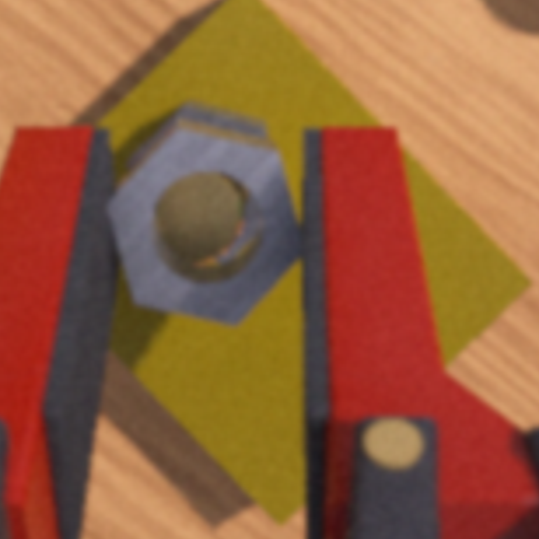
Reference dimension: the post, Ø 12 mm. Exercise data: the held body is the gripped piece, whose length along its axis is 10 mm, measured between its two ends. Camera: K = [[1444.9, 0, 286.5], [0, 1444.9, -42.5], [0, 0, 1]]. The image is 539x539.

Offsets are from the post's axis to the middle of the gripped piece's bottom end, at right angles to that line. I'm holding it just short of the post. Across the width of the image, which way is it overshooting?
To the right.

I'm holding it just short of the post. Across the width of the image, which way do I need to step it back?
To the left.

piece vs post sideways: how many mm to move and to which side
2.0 mm, left

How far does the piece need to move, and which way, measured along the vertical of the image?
1.5 mm toward the bottom
